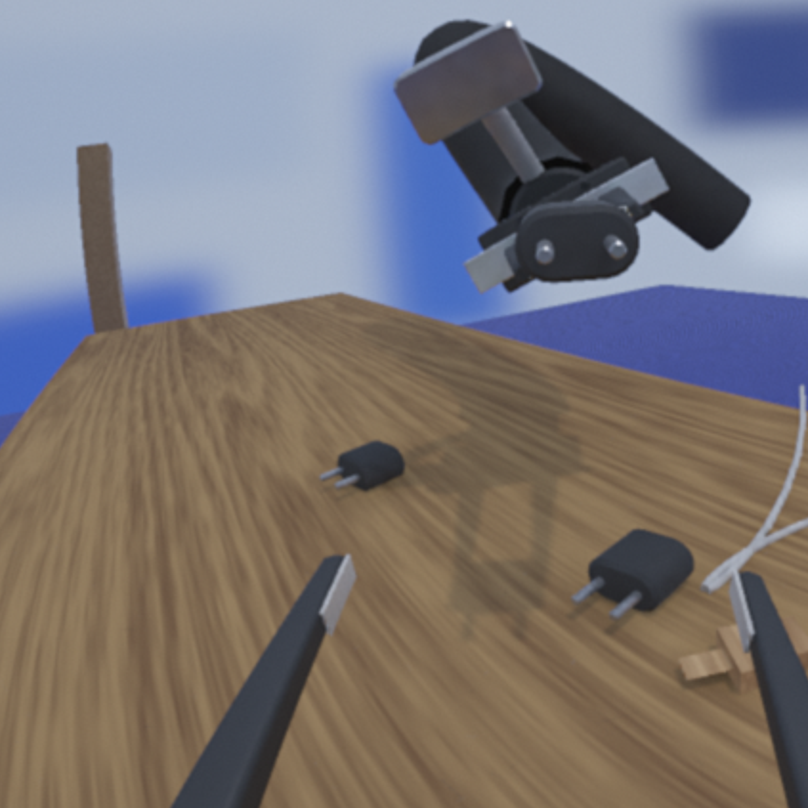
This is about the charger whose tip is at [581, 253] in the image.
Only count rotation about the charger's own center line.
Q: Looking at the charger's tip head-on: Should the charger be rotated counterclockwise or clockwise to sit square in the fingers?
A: Counterclockwise
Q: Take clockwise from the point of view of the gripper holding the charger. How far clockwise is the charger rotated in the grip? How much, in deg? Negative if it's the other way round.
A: -25
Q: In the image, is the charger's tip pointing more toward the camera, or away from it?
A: Toward
